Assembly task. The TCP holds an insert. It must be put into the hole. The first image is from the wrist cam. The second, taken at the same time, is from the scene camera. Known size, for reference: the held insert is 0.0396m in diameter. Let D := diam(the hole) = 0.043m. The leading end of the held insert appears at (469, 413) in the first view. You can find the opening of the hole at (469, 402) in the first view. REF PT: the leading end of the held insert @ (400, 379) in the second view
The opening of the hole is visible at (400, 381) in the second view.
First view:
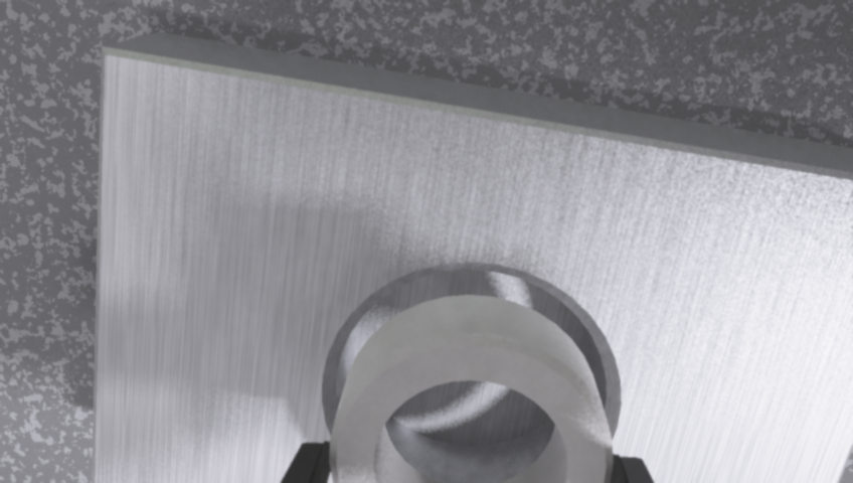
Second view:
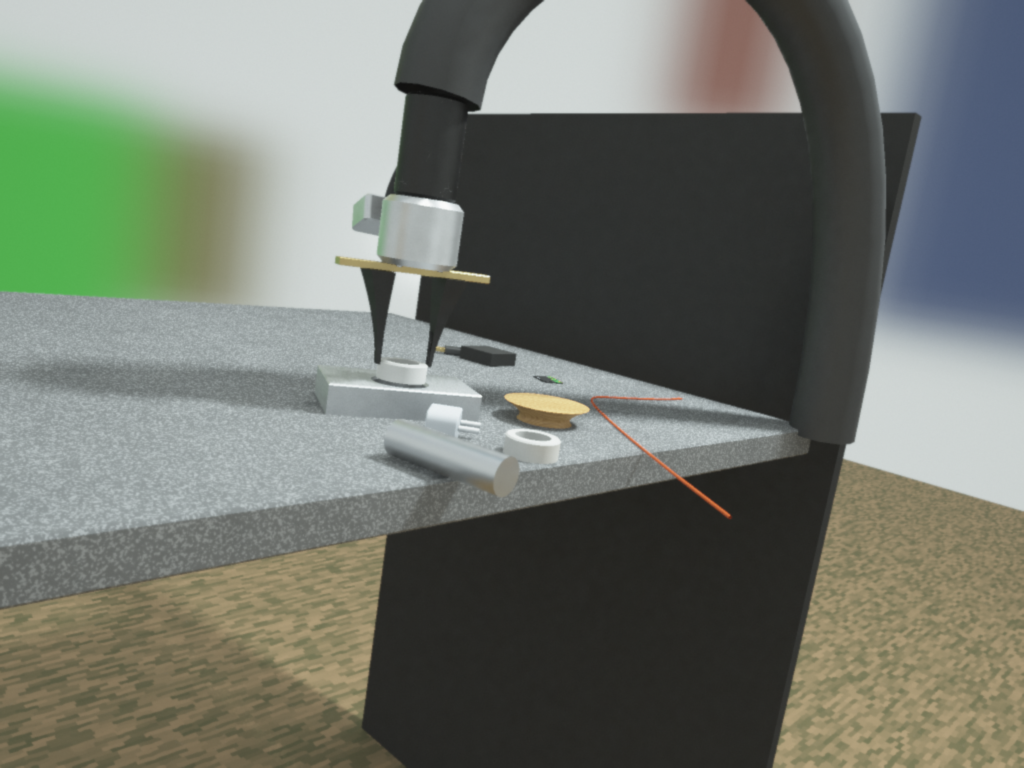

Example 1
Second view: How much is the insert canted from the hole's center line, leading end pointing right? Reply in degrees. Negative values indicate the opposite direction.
-1
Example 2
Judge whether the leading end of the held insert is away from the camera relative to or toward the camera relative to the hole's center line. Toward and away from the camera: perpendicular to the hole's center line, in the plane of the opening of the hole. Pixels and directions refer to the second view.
toward
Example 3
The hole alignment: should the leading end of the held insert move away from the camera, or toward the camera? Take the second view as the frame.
away
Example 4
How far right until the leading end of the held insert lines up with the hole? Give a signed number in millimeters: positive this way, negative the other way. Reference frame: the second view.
-0.2
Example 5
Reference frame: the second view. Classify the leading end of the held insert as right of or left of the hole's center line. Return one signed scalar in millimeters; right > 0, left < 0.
0.2
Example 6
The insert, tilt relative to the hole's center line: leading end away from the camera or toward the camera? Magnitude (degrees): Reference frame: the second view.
1 deg toward
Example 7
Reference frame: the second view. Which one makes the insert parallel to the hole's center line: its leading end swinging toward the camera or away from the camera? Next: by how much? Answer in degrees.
1 deg away
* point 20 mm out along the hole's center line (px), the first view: (468, 478)
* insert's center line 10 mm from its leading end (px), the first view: (469, 449)
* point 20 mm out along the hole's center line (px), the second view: (403, 357)
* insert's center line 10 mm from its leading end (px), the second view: (402, 367)
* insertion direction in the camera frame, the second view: [-0.15, 0.97, 0.17]
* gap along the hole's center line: 2.2 mm
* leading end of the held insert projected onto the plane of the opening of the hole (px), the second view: (400, 381)
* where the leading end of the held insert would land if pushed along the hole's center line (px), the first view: (469, 405)
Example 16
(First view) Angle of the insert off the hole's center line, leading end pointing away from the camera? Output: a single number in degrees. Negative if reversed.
1
